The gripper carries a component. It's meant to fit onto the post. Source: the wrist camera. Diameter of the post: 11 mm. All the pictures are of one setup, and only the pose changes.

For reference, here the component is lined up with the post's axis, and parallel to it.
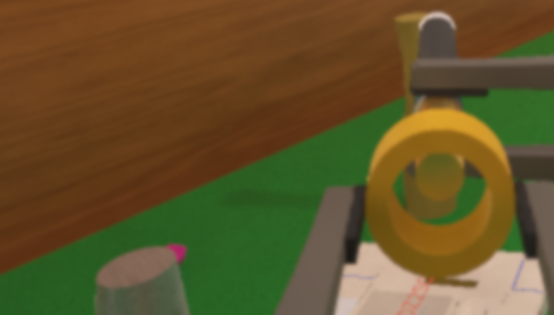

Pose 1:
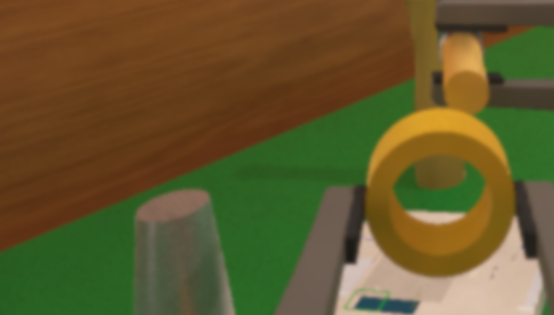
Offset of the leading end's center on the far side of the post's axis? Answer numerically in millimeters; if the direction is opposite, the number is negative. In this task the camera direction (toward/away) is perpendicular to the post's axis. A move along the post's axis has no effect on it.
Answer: 12
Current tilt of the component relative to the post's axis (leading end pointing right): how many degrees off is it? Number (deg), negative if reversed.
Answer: -1

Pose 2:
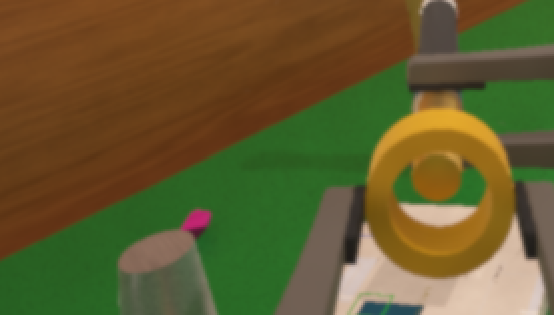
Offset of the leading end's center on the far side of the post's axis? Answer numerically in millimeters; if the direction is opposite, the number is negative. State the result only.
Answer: -2
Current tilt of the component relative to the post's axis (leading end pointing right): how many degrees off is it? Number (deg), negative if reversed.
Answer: -1

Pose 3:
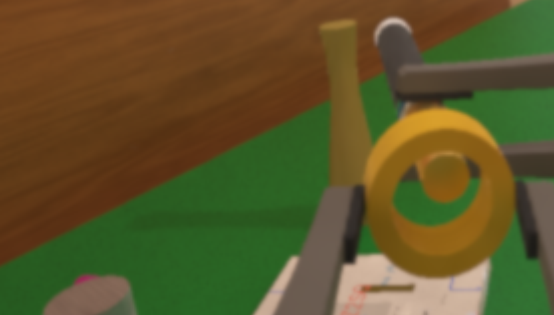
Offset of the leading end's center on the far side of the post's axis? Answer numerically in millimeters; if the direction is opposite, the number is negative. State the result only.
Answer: -3
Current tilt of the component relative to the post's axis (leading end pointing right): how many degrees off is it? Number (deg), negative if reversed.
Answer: 0

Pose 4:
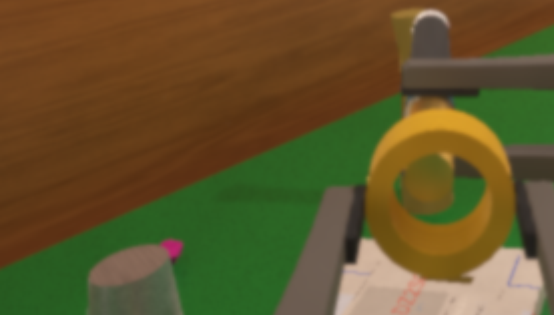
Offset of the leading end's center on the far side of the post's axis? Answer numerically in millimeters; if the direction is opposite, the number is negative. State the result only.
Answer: 0
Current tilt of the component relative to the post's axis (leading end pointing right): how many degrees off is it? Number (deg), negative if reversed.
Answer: 0

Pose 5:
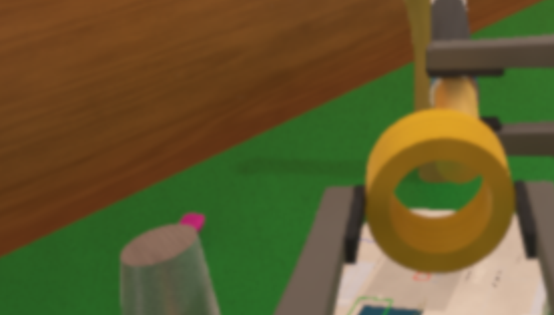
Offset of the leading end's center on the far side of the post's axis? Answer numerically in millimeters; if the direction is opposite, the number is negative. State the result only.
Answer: 2
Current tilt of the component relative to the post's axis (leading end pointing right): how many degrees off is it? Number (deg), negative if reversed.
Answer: -4

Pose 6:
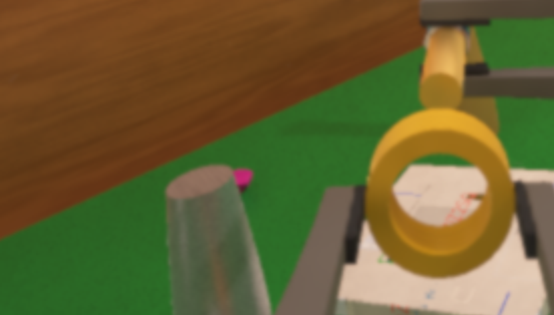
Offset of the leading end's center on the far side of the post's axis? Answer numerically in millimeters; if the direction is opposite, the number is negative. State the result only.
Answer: 8
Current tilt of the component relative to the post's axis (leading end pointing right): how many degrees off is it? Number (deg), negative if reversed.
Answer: -3
